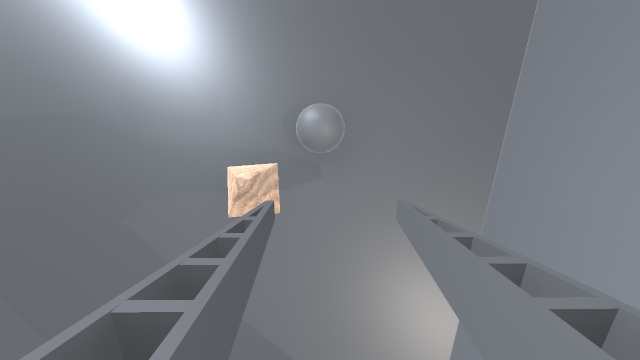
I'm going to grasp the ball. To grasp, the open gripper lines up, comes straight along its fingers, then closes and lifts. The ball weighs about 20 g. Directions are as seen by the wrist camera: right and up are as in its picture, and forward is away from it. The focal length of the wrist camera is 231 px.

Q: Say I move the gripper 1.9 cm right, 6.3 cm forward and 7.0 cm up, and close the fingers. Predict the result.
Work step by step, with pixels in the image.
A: Open fingertips: (314, 112) and (394, 112)
Their height above the table: 2.7 cm
Way in: a finger hits the ball at (313, 119).
Answer: A finger hits the ball on the way in.

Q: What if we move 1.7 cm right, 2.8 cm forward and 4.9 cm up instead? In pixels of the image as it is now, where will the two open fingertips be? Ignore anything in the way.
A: (309, 128) and (409, 128)

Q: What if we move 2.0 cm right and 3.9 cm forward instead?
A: (314, 202) and (407, 202)

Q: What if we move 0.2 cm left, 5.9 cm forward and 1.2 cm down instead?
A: (286, 215) and (368, 215)

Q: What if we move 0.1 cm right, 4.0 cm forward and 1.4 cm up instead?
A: (287, 182) and (379, 182)

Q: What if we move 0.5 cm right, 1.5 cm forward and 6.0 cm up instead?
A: (287, 105) and (395, 105)

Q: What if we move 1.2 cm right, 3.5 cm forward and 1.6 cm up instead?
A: (302, 179) and (398, 179)

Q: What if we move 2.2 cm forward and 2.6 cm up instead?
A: (281, 163) and (384, 163)

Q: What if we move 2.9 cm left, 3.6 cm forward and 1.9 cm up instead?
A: (242, 175) and (336, 175)
